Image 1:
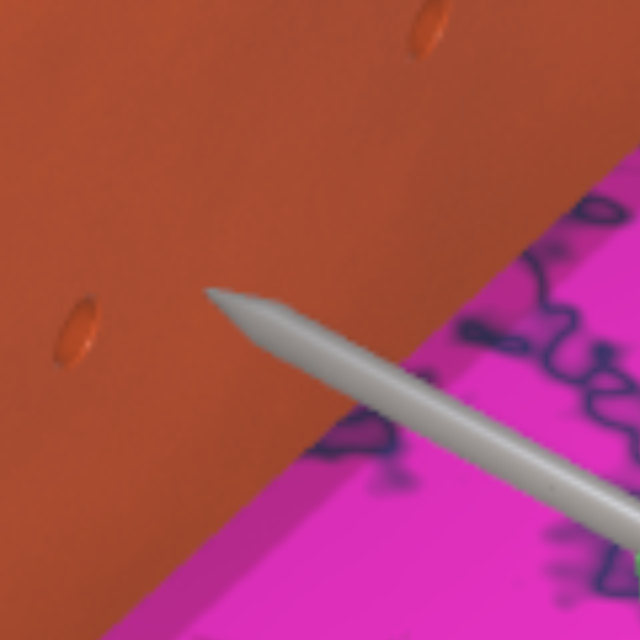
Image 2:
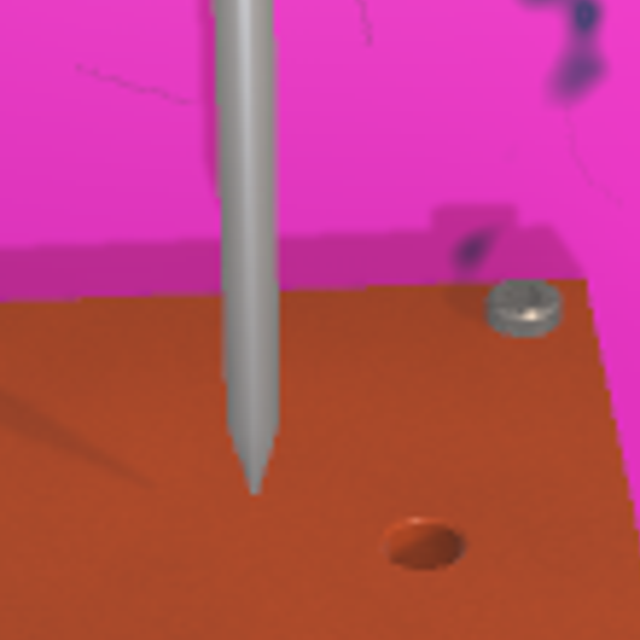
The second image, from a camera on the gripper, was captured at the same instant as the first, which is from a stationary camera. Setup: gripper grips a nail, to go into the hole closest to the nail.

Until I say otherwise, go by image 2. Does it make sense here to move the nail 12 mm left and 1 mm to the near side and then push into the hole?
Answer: Not yet. That move goes the wrong way. Tilt the nail's back end 4° to the near side, pivoting on its leading end. Shift the nail 12 mm right and 1 mm to the near side. Then push it straight in.
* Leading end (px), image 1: (206, 290)
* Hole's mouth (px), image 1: (77, 333)
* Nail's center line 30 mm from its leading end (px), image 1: (546, 476)
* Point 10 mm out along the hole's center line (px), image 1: (192, 387)
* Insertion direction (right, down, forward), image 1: [-0.79, -0.41, 0.45]
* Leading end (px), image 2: (254, 492)
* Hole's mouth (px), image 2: (423, 543)
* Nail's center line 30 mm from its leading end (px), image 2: (244, 30)
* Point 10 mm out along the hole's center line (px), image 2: (426, 415)
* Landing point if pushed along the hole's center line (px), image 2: (256, 537)
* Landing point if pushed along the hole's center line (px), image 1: (164, 270)
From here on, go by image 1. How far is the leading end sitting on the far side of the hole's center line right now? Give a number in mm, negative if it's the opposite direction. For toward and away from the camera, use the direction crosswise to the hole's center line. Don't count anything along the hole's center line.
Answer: 10
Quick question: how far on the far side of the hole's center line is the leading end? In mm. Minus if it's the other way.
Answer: 10
